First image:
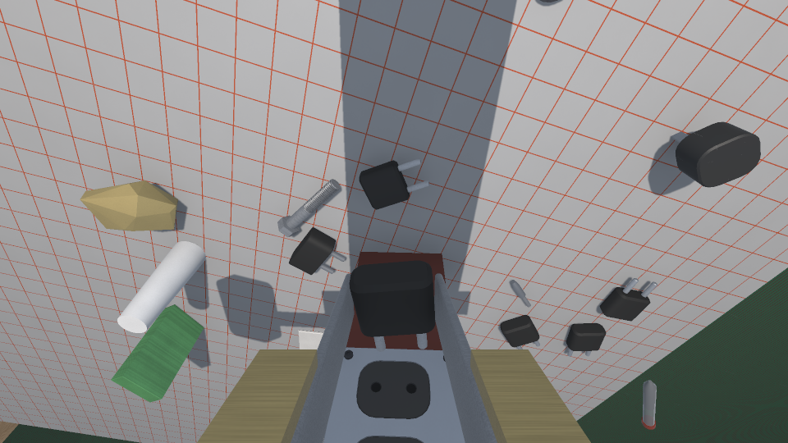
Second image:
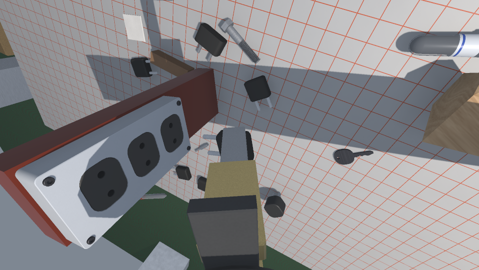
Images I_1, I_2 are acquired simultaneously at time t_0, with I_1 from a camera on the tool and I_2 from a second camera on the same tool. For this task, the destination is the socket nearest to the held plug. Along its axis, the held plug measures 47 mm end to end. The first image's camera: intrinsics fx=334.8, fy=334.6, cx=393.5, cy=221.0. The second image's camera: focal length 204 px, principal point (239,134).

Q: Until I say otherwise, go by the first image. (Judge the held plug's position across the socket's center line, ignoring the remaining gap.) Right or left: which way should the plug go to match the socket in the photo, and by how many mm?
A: Left, 4 mm
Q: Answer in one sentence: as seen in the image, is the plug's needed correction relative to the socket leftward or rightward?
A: Its needed correction is leftward.
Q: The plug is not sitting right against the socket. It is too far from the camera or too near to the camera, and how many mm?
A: Too near to the camera, by 3 mm.
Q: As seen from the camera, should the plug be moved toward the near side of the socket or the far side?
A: far
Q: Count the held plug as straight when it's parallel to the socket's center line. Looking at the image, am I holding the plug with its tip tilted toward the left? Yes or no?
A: No
